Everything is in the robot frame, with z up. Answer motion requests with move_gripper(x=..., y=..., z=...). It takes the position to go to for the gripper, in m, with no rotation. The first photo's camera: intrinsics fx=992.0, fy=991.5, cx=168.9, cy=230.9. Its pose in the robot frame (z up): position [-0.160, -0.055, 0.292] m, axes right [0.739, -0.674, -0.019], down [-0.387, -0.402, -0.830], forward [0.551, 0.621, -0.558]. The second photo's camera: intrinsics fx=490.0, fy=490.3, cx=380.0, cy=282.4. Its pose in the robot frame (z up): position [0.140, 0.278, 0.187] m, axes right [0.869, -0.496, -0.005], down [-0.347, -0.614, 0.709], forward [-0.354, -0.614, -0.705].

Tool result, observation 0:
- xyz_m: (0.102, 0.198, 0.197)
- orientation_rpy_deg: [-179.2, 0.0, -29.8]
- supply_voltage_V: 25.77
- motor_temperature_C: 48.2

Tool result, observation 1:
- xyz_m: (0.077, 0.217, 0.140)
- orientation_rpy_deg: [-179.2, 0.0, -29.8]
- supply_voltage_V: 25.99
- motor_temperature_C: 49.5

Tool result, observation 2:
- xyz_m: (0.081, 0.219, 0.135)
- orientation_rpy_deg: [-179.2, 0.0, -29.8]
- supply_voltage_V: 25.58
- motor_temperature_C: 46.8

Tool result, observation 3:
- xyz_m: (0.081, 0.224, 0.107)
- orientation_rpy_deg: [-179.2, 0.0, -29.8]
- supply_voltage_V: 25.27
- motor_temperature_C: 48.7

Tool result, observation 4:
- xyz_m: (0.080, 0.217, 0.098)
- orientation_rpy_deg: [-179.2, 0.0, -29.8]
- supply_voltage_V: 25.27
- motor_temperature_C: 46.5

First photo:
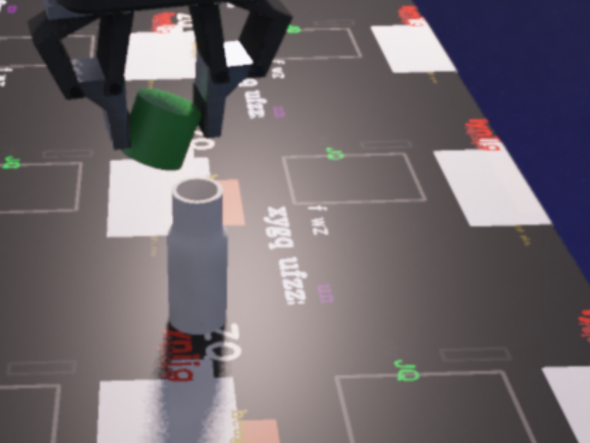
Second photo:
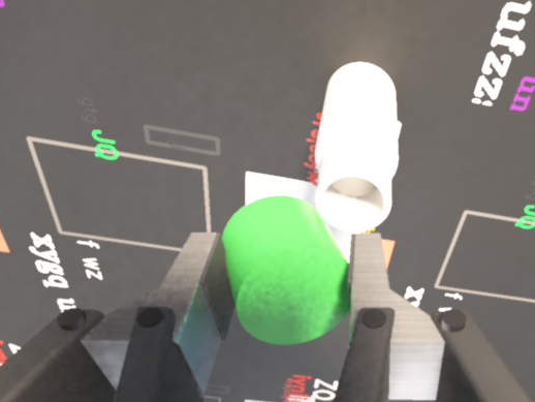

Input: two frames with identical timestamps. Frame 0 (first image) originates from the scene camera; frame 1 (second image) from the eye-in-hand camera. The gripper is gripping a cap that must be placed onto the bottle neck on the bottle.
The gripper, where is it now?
(0.080, 0.217, 0.098)
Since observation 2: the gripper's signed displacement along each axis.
(-0.001, -0.002, -0.037)
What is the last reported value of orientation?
[-179.2, 0.0, -29.8]
